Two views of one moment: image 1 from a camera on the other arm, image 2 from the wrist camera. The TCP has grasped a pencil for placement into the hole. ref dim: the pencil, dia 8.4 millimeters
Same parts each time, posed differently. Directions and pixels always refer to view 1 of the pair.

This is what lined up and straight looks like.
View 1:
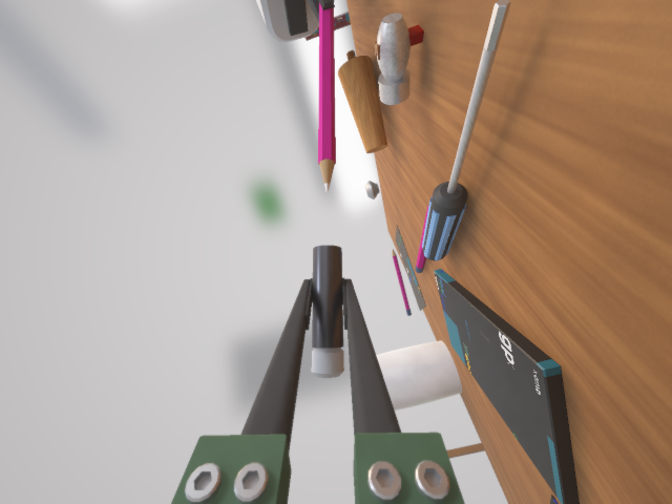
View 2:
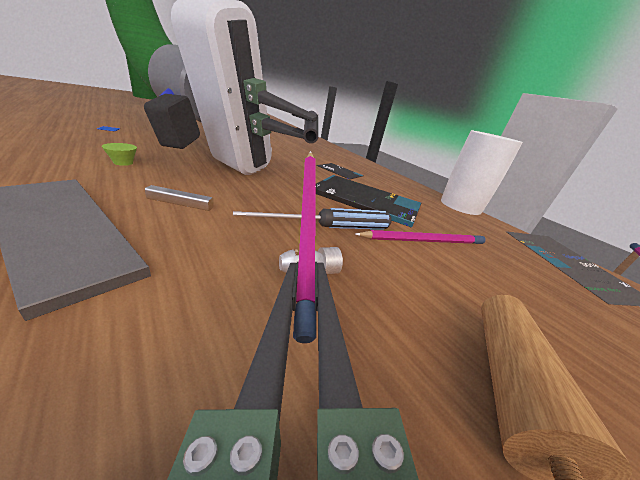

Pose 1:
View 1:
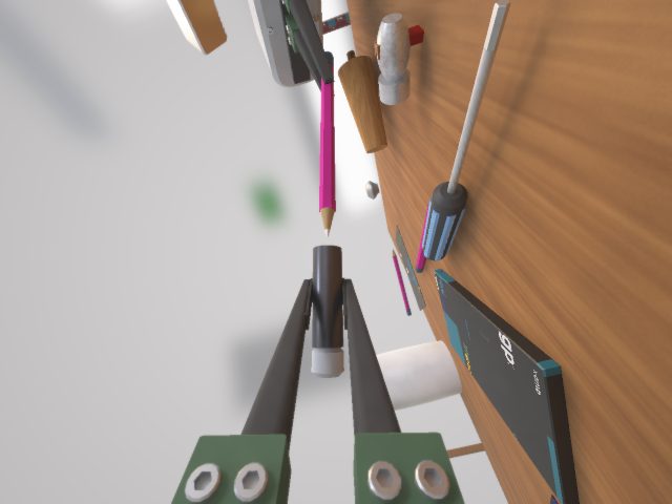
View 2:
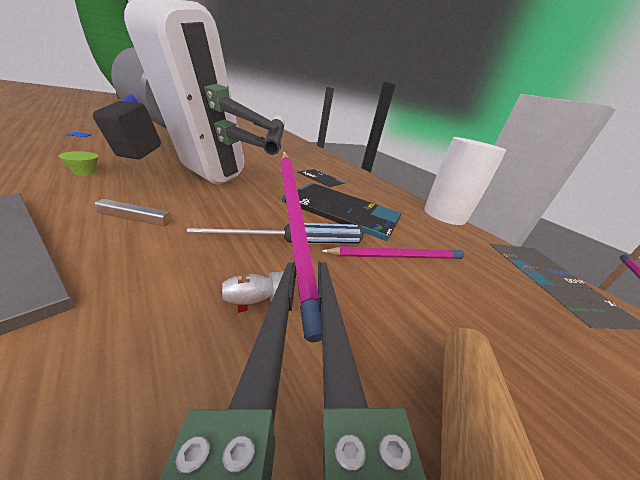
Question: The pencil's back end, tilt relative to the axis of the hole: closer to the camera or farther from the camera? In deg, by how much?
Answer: farther, 10 deg
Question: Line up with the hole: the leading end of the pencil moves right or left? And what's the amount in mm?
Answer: 0.0 mm
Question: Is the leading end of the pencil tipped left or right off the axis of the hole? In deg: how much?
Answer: 0 deg
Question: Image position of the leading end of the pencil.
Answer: [327, 236]
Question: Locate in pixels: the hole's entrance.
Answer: [327, 249]
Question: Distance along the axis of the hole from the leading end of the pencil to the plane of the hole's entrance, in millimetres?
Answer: 8.9 mm

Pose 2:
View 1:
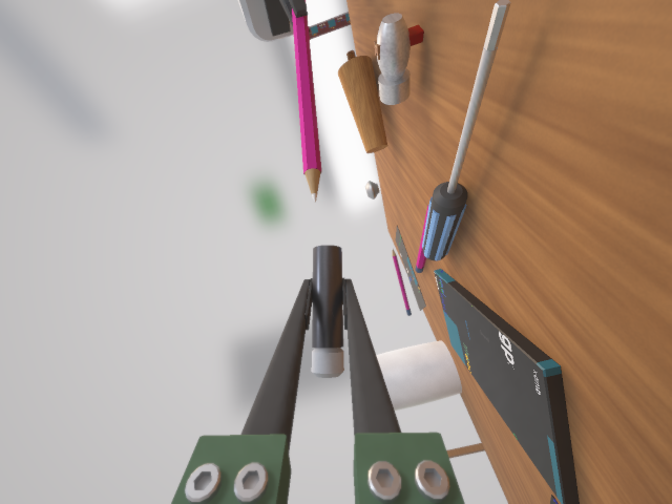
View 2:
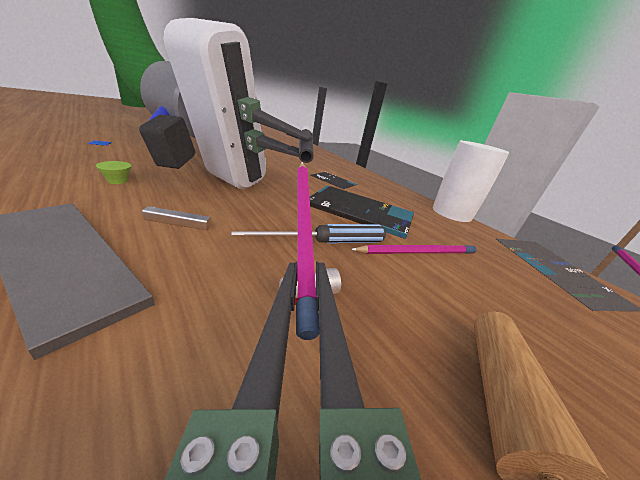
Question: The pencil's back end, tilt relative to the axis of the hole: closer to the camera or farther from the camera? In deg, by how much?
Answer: farther, 1 deg
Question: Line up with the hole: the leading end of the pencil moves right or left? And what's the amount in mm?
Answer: right, 5.4 mm
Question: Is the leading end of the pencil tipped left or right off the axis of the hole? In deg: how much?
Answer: right, 5 deg
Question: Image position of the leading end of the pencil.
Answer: [315, 202]
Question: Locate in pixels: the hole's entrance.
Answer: [327, 249]
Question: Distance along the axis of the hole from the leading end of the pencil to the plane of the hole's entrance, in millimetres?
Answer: 20.5 mm

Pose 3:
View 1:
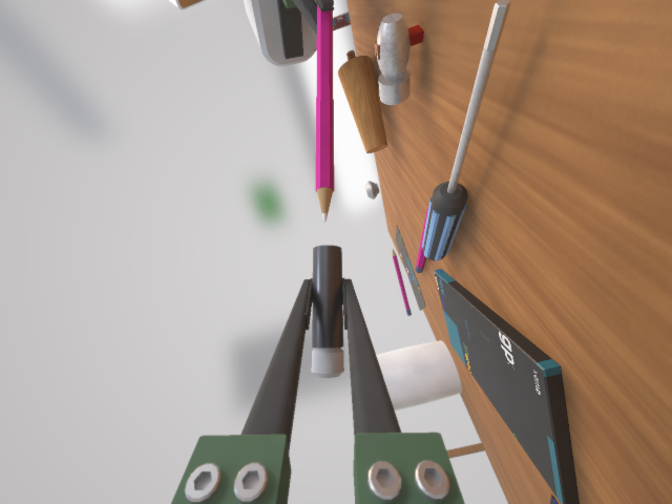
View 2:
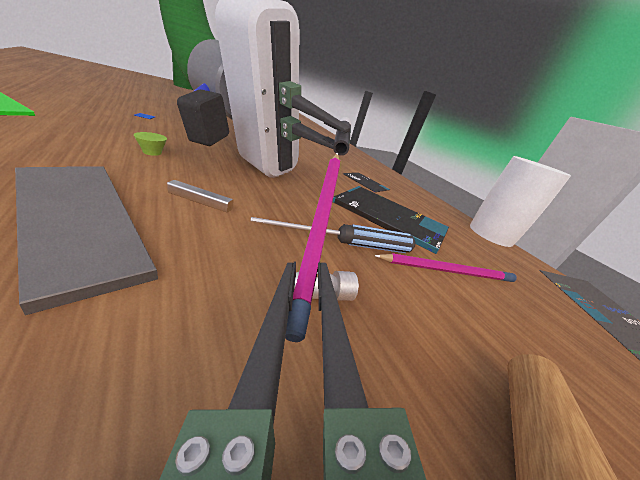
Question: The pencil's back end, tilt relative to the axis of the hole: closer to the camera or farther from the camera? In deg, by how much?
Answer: closer, 2 deg
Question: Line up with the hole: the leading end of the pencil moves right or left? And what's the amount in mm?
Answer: right, 1.1 mm
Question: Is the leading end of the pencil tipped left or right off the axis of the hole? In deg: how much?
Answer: 0 deg
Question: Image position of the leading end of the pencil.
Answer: [324, 221]
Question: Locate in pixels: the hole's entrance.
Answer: [327, 249]
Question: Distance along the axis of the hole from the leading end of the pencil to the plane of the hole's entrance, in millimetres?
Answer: 11.5 mm

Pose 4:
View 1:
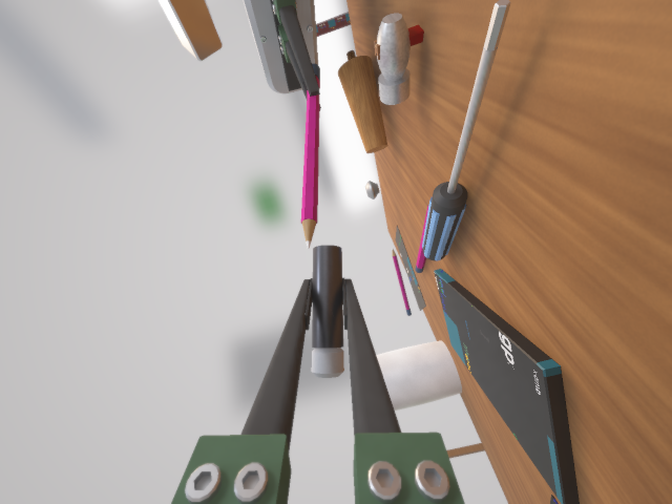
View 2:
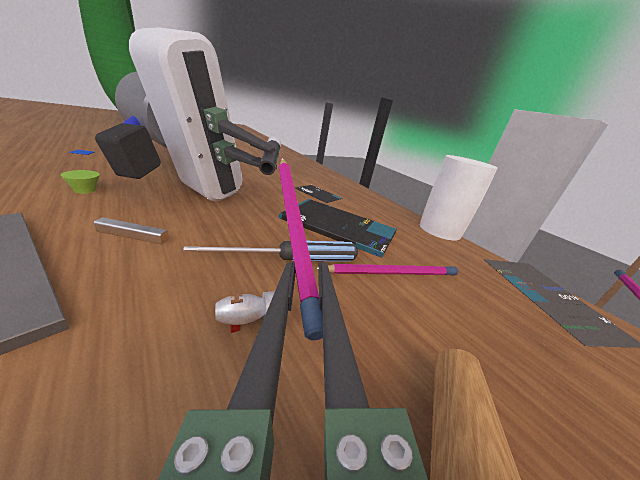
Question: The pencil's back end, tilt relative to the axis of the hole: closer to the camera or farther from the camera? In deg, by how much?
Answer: farther, 10 deg
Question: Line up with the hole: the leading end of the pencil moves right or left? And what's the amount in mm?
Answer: right, 8.6 mm
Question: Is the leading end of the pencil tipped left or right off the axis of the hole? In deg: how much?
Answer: left, 1 deg
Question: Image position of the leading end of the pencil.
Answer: [308, 248]
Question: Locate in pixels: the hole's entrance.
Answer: [327, 249]
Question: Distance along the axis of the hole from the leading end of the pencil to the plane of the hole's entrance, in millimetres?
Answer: 4.0 mm

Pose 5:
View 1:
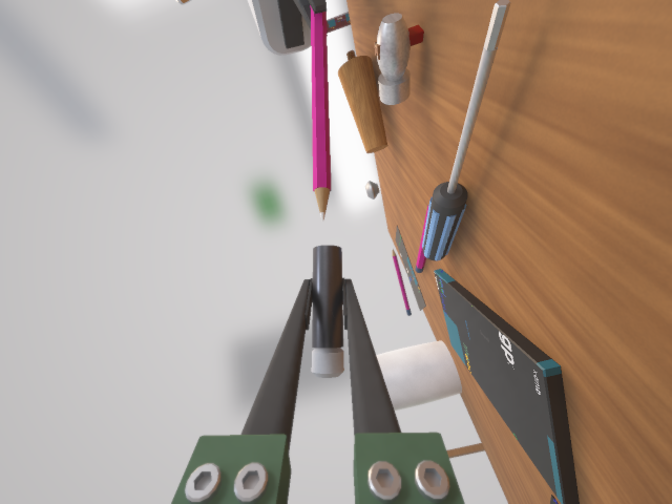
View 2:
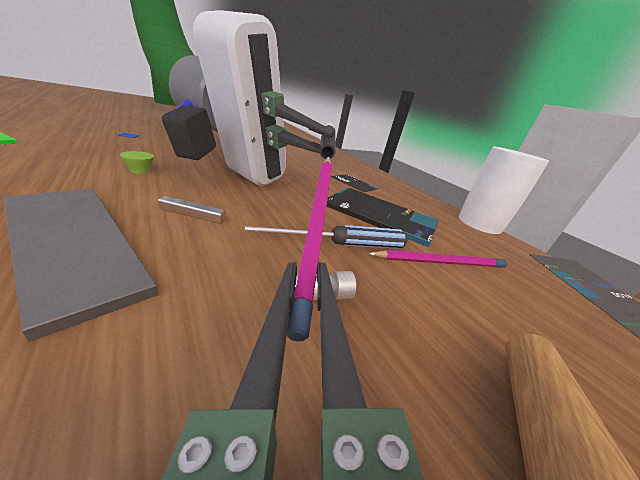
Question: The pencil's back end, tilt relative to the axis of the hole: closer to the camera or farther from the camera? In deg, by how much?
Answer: closer, 3 deg
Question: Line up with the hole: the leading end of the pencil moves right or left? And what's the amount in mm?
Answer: right, 1.9 mm
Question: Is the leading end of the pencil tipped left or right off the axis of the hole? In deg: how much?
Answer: right, 1 deg
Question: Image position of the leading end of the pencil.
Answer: [322, 220]
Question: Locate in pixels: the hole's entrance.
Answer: [327, 249]
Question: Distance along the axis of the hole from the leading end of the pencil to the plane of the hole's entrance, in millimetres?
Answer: 13.3 mm
